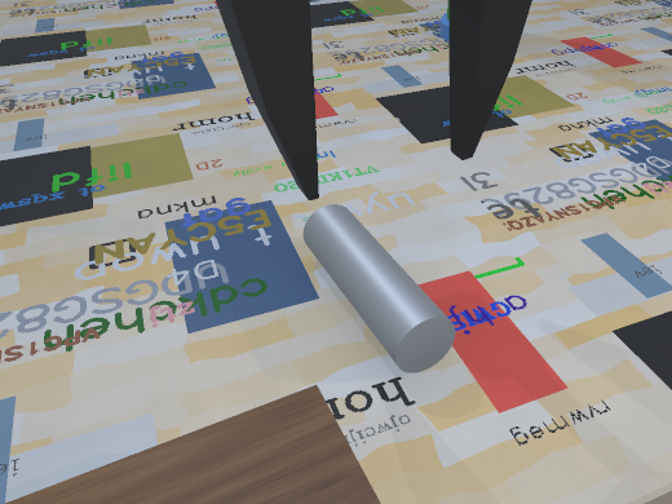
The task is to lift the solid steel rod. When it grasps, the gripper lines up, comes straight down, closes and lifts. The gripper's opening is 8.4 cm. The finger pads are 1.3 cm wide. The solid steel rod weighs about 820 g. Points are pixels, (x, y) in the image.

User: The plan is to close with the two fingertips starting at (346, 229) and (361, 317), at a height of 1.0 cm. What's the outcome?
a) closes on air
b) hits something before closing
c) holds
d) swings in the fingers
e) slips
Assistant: b
